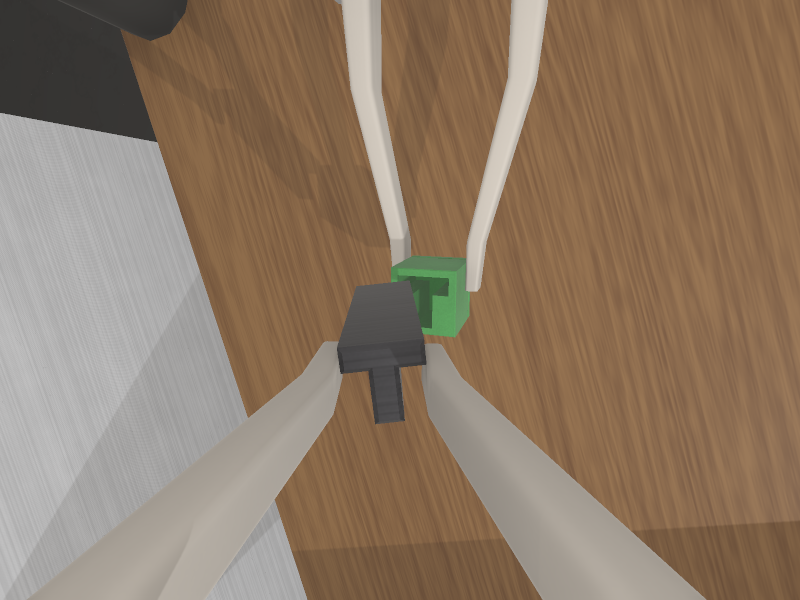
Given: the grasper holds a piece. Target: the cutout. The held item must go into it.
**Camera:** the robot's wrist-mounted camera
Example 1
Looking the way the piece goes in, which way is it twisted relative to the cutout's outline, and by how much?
Counterclockwise, 6°
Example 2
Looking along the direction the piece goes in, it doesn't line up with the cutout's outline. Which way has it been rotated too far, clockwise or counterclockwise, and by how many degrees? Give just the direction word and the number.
counterclockwise 6
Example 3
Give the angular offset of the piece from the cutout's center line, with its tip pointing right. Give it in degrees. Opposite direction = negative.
-20
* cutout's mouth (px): (422, 302)
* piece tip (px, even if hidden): (385, 308)
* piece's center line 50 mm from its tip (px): (385, 349)
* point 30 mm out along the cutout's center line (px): (399, 323)
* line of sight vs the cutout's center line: 22 degrees
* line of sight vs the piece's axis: 14 degrees
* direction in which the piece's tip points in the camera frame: [-0.03, -0.23, 0.97]
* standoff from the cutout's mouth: 11.4 mm
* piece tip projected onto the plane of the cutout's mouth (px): (395, 301)
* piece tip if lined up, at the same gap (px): (414, 309)
